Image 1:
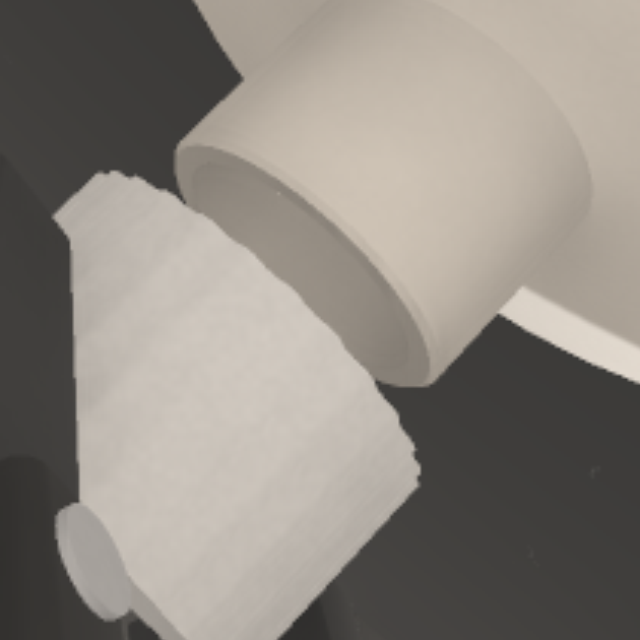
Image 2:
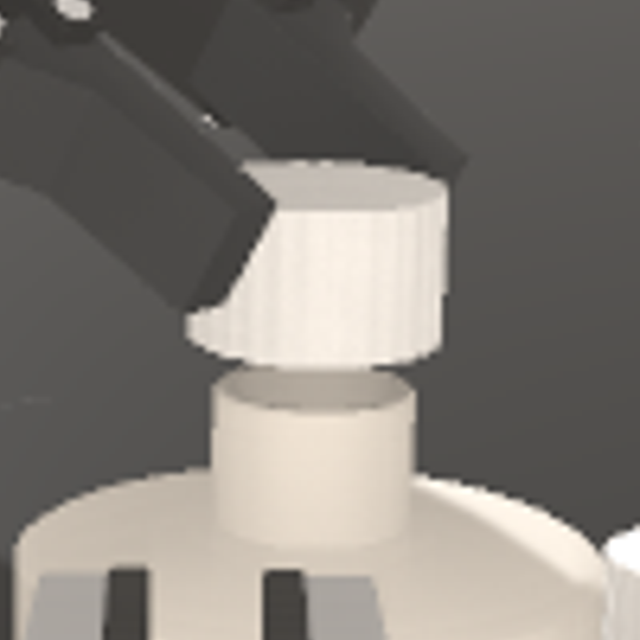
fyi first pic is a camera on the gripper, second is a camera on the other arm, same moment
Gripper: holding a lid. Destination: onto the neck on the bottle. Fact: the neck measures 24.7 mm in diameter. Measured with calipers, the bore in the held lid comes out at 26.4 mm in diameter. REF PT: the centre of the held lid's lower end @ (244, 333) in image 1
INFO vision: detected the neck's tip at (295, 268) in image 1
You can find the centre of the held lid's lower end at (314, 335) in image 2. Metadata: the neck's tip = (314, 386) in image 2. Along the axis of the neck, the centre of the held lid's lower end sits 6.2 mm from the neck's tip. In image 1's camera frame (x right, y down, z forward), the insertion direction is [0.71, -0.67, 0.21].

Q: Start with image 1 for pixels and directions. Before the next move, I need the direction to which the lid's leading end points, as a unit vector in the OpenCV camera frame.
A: [0.71, -0.67, 0.21]

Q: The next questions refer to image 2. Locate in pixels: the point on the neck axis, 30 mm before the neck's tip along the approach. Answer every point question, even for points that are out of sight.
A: (322, 141)

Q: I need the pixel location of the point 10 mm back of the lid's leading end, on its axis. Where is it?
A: (316, 255)

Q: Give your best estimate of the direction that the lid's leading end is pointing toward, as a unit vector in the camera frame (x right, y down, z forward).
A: [-0.02, 0.95, 0.31]

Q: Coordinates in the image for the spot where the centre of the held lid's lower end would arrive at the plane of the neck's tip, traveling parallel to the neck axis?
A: (312, 384)

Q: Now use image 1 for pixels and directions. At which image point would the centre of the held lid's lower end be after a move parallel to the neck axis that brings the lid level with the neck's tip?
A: (302, 273)

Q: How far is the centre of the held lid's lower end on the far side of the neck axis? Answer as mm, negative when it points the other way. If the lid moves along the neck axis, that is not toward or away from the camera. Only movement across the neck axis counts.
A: -0.3

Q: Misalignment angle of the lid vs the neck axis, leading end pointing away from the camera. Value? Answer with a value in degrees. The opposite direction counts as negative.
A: 0

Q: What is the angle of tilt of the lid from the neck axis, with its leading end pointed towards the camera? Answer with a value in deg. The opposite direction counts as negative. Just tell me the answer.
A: 0

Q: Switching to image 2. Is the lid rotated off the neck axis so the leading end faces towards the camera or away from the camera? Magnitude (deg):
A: 0°

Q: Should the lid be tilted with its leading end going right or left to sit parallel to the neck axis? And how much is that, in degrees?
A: 0°
